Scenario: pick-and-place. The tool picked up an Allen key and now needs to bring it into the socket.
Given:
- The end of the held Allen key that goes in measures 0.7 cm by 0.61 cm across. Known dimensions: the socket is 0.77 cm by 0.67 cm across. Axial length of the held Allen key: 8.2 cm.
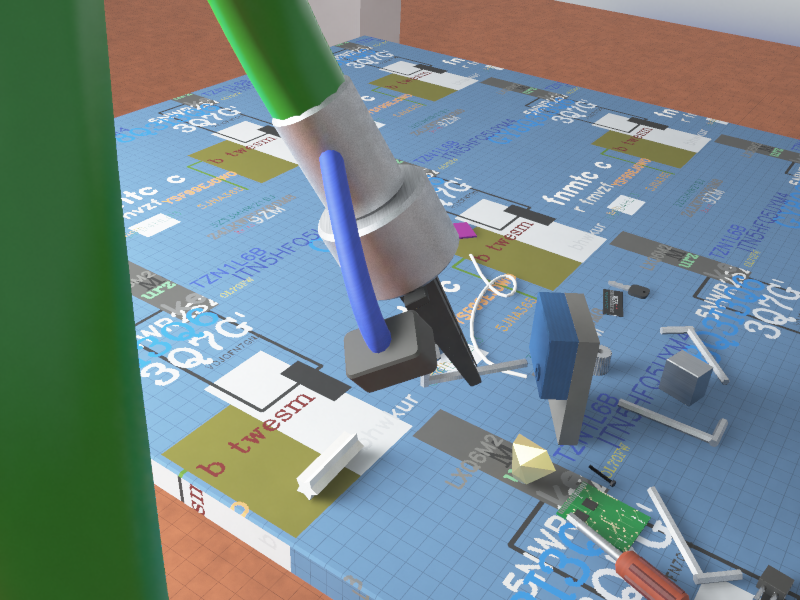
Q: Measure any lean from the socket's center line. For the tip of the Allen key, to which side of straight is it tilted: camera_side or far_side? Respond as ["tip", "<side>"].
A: ["tip", "far_side"]

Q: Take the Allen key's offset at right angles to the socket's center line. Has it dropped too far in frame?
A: No

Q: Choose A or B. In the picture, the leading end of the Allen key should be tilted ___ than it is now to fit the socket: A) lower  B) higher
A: A

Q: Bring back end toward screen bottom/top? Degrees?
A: Toward screen top, 12°
